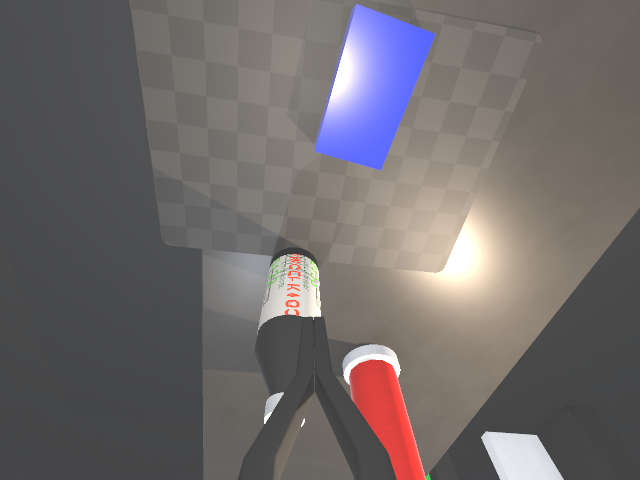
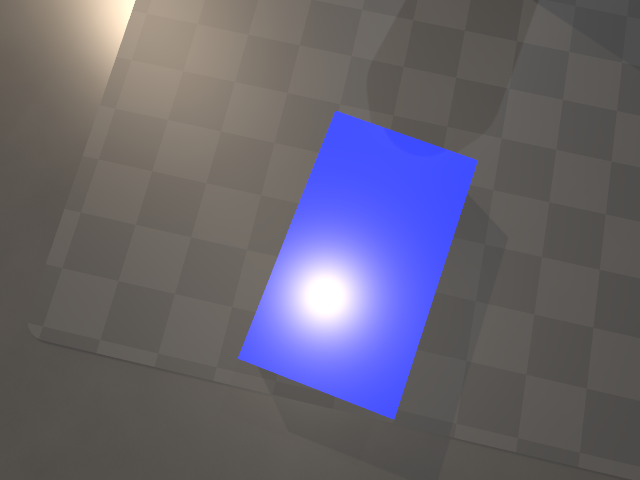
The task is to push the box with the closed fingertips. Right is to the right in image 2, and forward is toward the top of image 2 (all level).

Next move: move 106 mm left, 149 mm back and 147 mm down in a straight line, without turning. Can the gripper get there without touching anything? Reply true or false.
true
